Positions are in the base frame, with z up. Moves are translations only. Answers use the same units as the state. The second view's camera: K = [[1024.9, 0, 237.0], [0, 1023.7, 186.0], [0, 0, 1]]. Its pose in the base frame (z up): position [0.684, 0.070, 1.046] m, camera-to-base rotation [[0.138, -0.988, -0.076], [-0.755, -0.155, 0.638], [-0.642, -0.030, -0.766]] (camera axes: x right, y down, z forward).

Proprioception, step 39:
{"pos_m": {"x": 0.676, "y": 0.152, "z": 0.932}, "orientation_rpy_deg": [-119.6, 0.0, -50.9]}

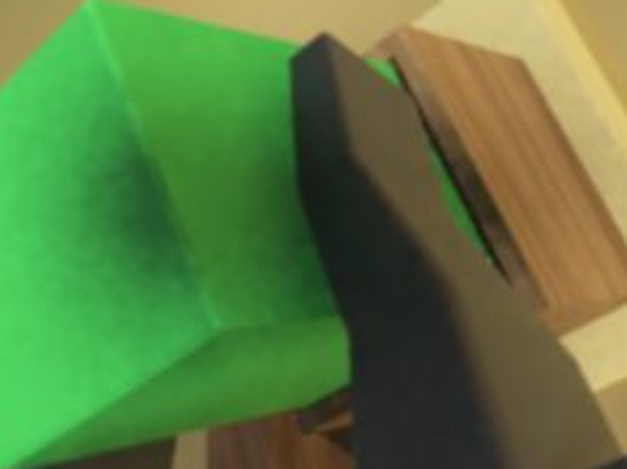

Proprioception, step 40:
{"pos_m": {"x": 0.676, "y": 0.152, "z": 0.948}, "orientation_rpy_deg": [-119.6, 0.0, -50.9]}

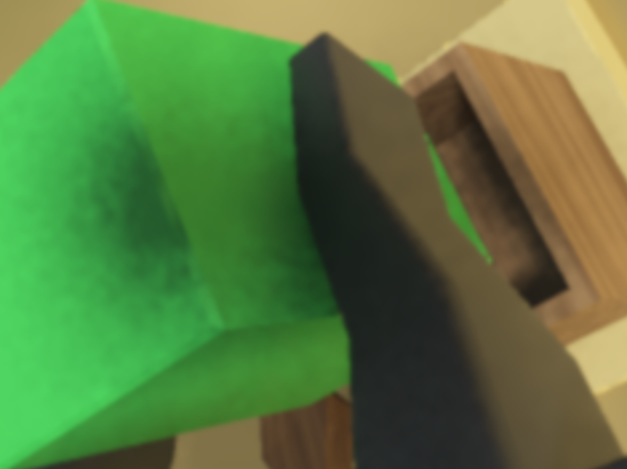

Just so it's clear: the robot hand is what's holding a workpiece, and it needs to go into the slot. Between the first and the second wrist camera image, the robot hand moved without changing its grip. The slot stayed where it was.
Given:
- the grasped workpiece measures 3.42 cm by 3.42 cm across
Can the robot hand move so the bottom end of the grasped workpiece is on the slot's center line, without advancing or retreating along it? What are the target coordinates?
{"x": 0.676, "y": 0.152, "z": 0.948}
